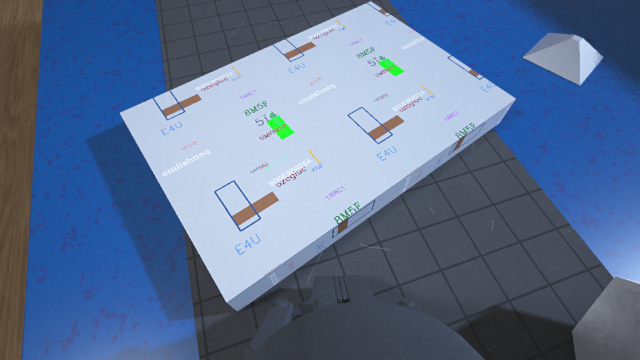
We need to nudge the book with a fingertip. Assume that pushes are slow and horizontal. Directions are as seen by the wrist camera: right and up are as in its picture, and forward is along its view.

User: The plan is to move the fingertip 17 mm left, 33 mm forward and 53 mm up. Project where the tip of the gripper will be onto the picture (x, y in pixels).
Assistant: (306, 181)

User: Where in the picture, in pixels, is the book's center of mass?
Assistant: (320, 118)

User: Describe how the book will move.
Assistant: It slides, and turns clockwise by about 10° (seen from above).
